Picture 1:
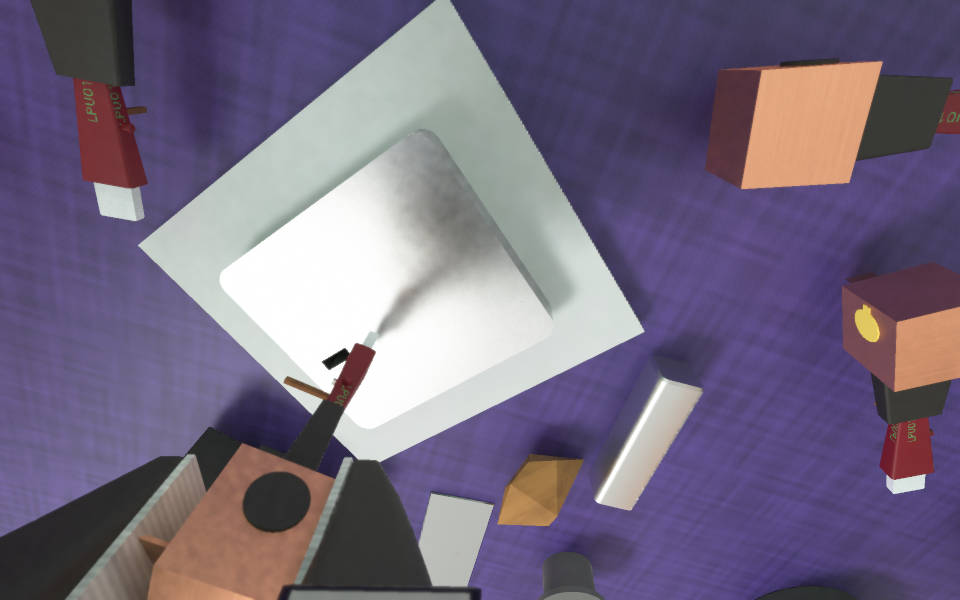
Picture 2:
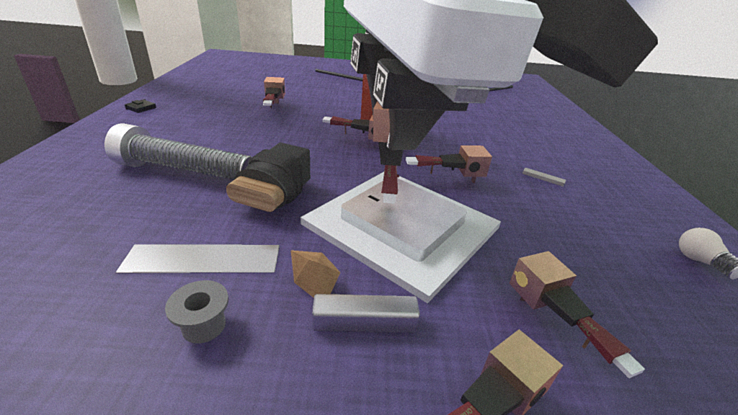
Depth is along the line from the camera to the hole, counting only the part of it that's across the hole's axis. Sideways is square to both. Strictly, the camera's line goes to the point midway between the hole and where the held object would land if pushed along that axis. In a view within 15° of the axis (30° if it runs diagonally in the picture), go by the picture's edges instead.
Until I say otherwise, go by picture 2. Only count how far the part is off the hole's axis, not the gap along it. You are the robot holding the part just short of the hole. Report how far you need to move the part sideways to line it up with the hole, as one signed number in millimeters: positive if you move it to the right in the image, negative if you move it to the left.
-10.4 mm

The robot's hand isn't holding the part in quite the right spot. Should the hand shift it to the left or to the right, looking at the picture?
It should shift it to the left.

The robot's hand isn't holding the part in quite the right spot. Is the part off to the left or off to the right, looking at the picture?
It's off to the right.

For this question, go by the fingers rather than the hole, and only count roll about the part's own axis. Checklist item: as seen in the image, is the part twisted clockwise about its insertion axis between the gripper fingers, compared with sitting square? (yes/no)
Yes

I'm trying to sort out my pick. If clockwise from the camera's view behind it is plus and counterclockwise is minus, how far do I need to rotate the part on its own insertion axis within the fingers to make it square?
-24.6°

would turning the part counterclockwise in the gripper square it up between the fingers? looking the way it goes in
yes

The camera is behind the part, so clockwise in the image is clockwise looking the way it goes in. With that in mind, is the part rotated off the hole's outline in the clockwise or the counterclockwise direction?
It's rotated off in the counterclockwise direction.

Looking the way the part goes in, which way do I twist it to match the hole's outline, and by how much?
Clockwise, 30.0°

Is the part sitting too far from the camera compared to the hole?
No

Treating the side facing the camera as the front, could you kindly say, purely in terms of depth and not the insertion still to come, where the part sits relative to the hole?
In front of it

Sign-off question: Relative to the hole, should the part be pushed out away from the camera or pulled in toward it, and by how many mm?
Out away from the camera, 7.0 mm

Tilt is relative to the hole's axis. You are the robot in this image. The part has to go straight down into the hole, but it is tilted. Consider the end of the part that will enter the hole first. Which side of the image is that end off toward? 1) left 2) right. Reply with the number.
2
